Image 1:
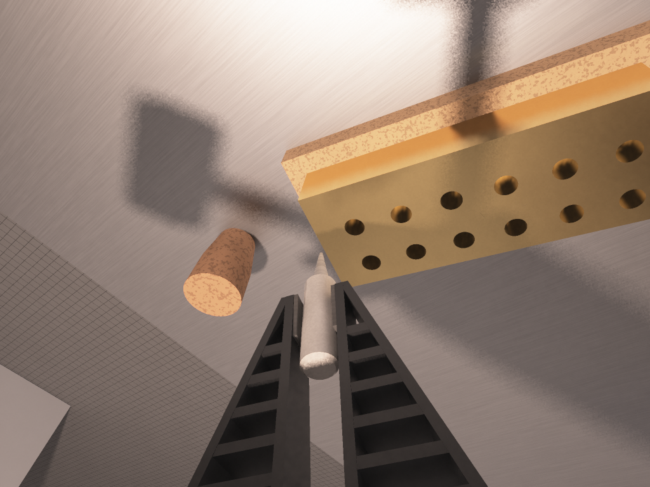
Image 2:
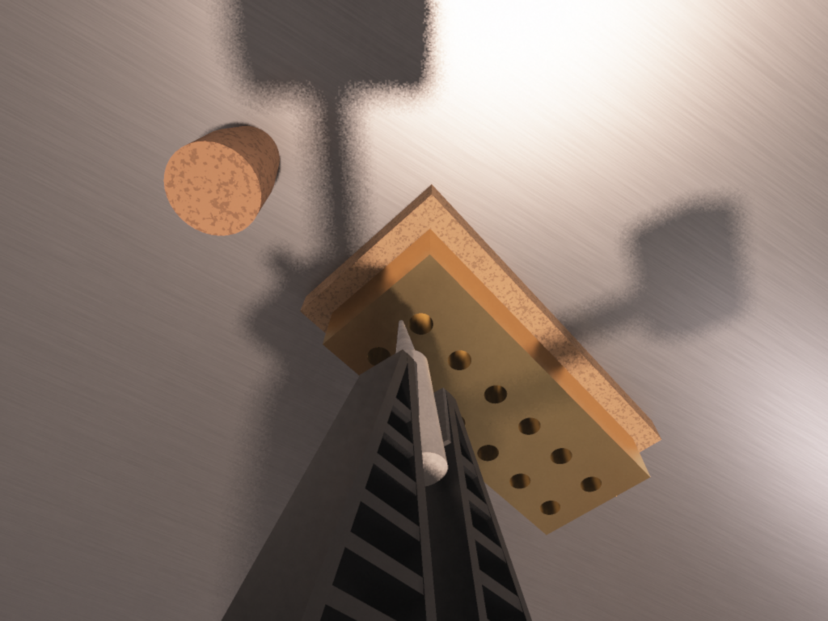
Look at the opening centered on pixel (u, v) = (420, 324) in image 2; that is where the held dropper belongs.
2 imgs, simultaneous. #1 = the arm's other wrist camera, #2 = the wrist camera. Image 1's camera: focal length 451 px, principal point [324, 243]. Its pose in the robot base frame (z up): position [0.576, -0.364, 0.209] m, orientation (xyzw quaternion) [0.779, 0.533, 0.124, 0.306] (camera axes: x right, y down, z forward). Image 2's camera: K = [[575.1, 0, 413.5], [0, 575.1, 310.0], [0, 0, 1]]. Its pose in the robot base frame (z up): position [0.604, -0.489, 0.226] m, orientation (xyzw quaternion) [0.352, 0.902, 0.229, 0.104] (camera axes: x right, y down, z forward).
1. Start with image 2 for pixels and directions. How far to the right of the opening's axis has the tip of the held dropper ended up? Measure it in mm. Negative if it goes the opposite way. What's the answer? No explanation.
-7
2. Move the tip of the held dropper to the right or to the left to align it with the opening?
Right
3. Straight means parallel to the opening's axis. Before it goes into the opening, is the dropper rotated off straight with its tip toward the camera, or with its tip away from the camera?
It's rotated with its tip toward the camera.
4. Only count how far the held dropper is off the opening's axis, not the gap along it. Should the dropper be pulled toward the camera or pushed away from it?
pushed
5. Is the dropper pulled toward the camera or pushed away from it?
pulled
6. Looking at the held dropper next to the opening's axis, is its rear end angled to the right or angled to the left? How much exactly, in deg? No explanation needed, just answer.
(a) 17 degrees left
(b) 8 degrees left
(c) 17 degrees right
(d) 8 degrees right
d
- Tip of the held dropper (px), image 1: [321, 254]
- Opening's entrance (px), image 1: [354, 227]
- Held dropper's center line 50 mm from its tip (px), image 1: [319, 346]
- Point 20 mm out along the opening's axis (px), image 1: [350, 257]
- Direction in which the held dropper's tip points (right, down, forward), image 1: [0.00, -0.54, 0.84]
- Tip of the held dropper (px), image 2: [401, 322]
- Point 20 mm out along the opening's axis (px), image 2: [420, 356]
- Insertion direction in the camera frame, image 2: [0.03, -0.49, 0.87]
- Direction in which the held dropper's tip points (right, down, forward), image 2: [-0.10, -0.56, 0.82]
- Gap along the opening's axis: 17 mm
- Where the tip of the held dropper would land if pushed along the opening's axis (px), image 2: [403, 297]
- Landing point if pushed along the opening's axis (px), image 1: [326, 229]
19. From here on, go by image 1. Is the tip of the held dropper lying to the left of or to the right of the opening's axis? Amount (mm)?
Left, 11 mm
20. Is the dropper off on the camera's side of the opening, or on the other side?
the other side
